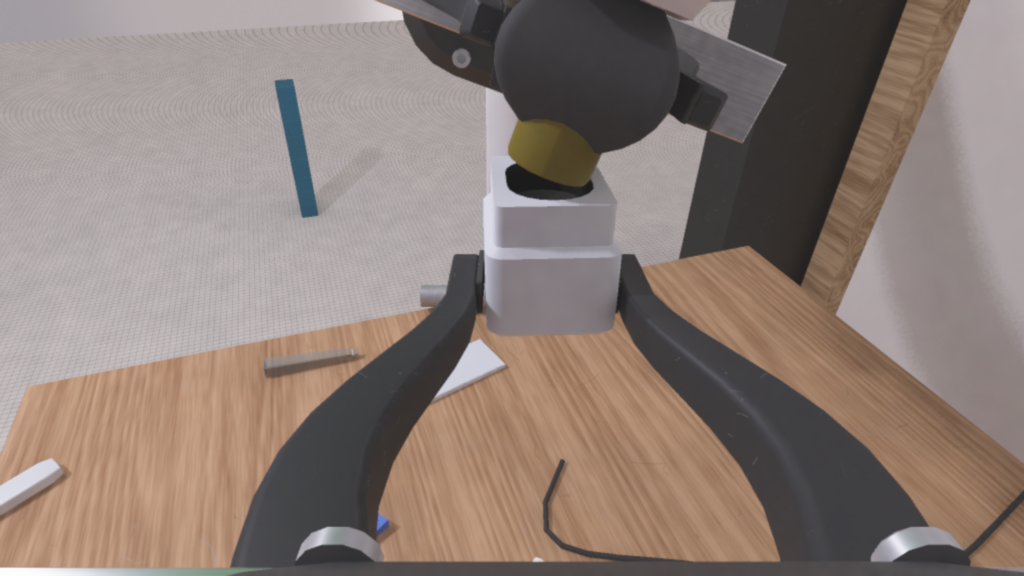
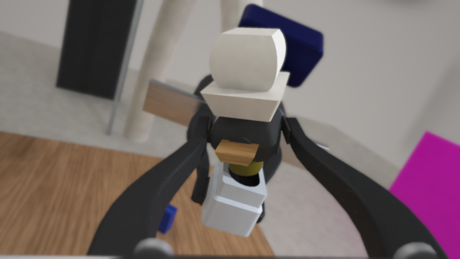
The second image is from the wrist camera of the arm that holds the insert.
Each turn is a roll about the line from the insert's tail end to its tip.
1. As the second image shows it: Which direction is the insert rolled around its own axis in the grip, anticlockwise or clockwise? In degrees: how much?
Clockwise, 15.0°

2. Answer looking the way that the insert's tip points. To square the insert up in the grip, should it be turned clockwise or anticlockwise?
Anticlockwise
